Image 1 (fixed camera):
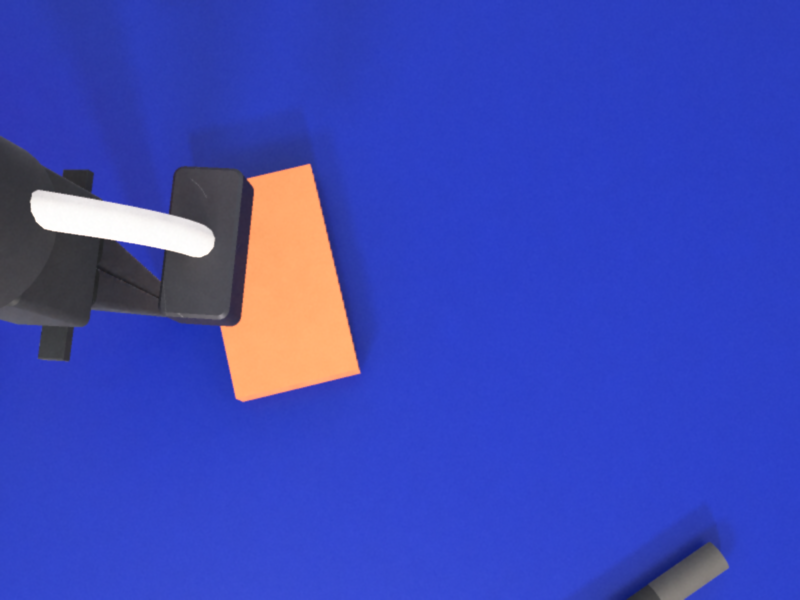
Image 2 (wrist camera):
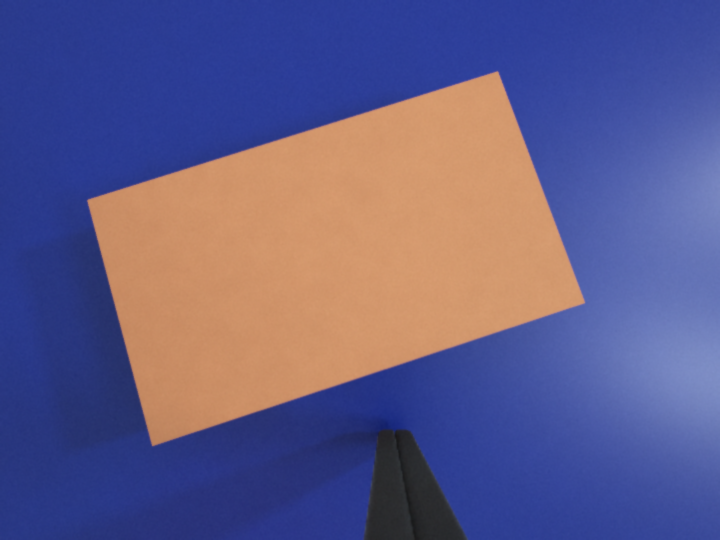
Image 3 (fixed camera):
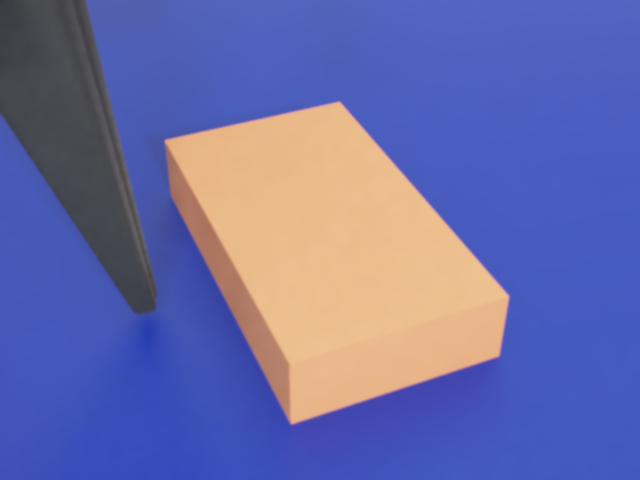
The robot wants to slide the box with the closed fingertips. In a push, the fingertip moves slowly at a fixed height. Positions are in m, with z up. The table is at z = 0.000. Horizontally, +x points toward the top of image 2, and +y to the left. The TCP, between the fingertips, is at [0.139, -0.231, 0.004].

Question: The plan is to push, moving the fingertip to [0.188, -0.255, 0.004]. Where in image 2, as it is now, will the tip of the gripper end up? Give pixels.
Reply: [468, 279]

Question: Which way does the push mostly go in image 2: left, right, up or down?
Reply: up

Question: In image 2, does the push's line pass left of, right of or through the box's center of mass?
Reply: Right of it

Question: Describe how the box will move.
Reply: It slides, and turns counterclockwise by about 15° (seen from above).

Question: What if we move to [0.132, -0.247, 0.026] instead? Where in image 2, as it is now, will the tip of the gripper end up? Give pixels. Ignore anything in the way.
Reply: [468, 502]

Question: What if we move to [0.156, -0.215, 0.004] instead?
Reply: [343, 381]
